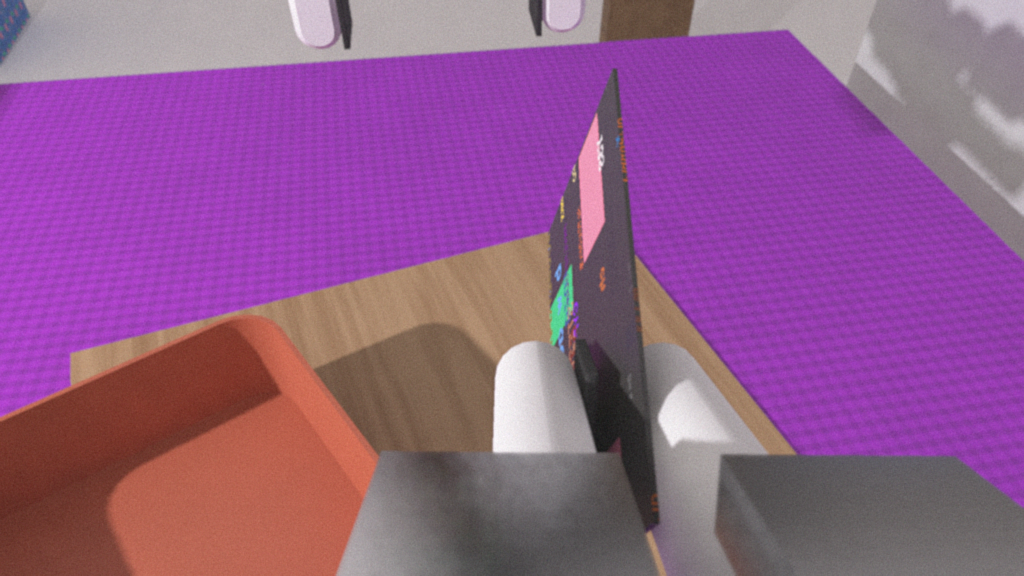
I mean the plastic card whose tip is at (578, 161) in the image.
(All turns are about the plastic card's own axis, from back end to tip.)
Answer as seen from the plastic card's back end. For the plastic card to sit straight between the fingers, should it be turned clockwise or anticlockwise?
Anticlockwise
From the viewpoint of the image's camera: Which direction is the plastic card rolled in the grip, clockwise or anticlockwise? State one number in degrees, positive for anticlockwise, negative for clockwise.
-10
